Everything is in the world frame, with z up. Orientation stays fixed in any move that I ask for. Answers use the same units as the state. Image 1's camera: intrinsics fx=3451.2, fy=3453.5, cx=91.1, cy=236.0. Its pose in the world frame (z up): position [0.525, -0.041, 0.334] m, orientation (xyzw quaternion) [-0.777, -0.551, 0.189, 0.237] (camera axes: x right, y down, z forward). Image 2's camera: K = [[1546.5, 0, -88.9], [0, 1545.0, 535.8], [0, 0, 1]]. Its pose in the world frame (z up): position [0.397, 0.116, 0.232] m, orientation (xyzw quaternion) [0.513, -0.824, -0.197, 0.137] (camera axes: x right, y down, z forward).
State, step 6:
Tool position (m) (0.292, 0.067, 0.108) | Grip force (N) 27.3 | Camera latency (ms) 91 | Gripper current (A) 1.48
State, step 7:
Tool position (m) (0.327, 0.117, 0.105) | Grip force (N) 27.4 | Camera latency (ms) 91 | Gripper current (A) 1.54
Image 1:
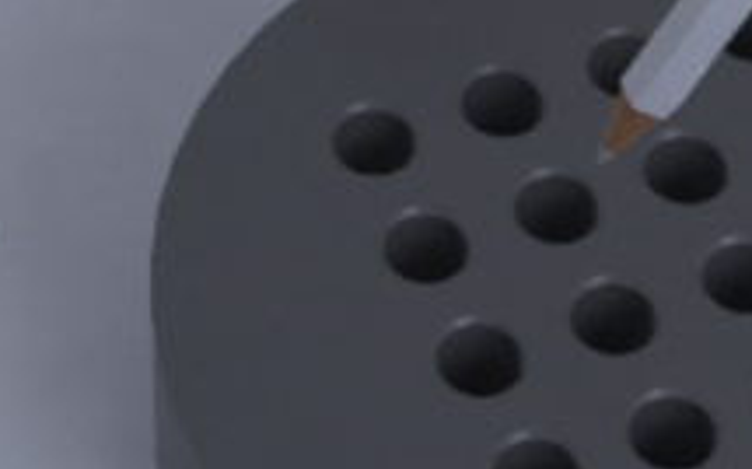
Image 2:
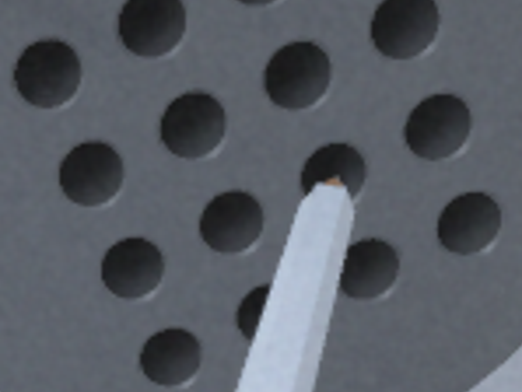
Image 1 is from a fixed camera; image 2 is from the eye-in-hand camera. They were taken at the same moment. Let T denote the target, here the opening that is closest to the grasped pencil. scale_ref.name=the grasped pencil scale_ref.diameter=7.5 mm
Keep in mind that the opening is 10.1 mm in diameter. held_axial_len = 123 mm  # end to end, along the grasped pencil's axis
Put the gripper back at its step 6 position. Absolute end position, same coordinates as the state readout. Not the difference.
(0.292, 0.067, 0.108)
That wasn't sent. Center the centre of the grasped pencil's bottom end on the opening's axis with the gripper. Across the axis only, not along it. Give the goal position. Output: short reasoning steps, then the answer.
Now at (0.327, 0.117, 0.105)
Move by (-0.005, -0.002, 0.000)
x: 0.327 - 0.005 = 0.322
y: 0.117 - 0.002 = 0.115
z: 0.105 + 0.000 = 0.105
Final answer: (0.322, 0.115, 0.105)
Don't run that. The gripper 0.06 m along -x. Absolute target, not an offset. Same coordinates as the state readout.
(0.267, 0.117, 0.105)
